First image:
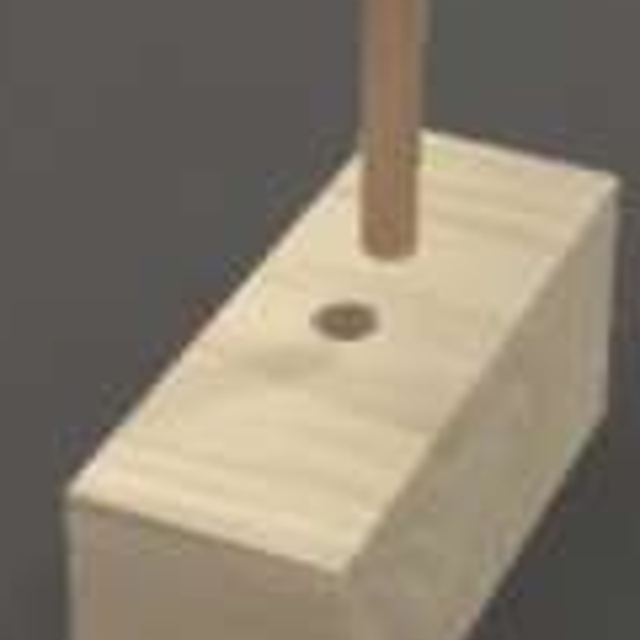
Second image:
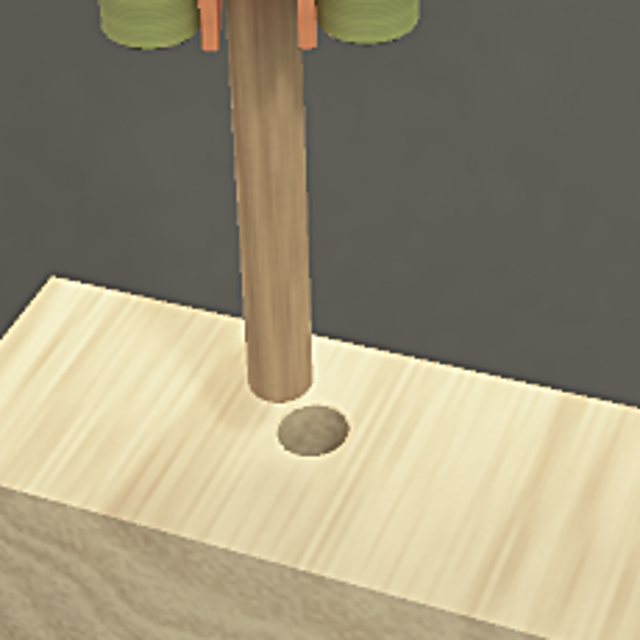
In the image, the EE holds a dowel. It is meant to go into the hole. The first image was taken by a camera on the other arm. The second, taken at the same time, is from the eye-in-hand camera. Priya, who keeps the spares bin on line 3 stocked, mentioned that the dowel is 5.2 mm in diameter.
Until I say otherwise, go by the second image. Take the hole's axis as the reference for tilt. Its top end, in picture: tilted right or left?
right
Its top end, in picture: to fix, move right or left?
left
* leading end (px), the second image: (280, 386)
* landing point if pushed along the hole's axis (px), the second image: (291, 463)
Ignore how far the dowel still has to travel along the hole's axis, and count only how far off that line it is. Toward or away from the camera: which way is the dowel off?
Toward the camera
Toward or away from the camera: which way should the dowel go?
Away from the camera
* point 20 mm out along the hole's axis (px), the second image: (290, 243)
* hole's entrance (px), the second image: (312, 429)
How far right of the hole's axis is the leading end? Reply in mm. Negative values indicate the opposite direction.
-2.1
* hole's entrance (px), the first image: (344, 320)
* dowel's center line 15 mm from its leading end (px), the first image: (391, 99)
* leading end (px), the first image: (388, 251)
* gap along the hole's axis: 8.7 mm
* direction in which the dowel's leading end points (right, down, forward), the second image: [0.03, 0.82, 0.57]
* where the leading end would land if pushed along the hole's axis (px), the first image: (387, 332)
